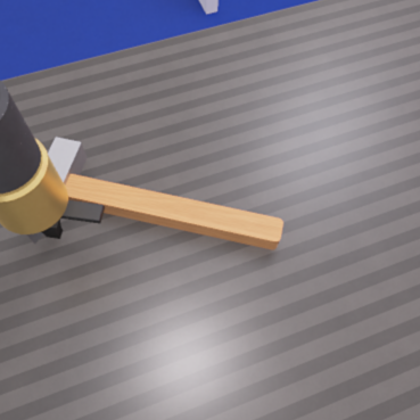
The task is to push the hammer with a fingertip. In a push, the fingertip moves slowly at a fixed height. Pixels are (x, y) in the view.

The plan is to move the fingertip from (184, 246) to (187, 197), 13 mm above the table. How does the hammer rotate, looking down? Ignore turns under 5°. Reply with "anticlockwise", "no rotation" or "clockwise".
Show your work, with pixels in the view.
In the view, it goes mostly up.
The center of mass is at (69, 185).
The push's line passes right of the center of mass.
Pushing up, right of the center of mass, turns it counterclockwise.
Answer: anticlockwise
